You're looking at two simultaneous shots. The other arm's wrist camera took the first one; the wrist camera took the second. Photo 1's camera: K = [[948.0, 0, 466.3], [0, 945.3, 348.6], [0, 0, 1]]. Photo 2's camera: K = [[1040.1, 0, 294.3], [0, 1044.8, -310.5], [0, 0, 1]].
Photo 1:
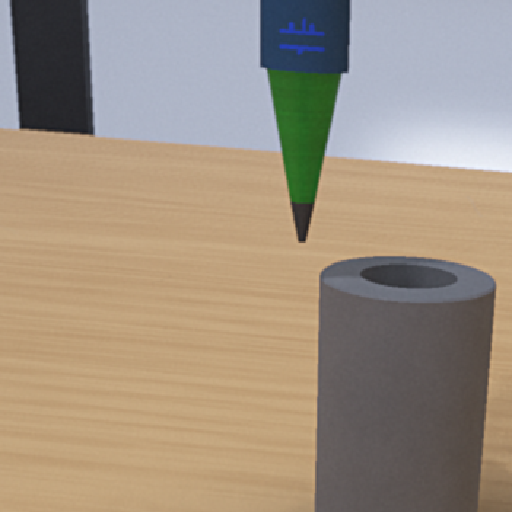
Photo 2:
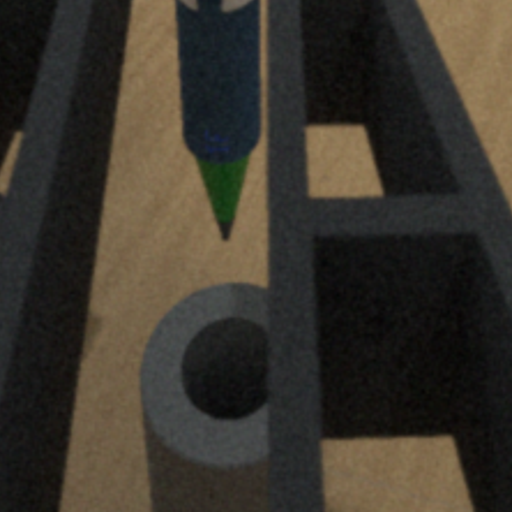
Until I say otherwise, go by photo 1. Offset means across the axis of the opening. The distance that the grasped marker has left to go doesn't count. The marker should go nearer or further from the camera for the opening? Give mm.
Further, 6 mm.

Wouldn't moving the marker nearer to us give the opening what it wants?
No

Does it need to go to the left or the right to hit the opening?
right

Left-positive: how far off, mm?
17 mm
